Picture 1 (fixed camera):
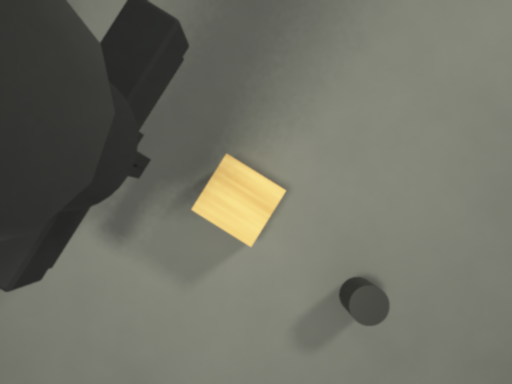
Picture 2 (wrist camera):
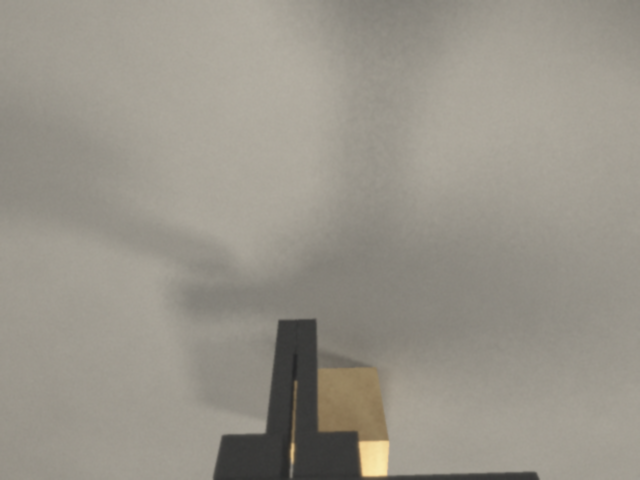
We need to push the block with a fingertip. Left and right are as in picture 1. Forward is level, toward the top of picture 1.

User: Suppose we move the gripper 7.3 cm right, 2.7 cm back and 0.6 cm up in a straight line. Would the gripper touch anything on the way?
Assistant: Yes
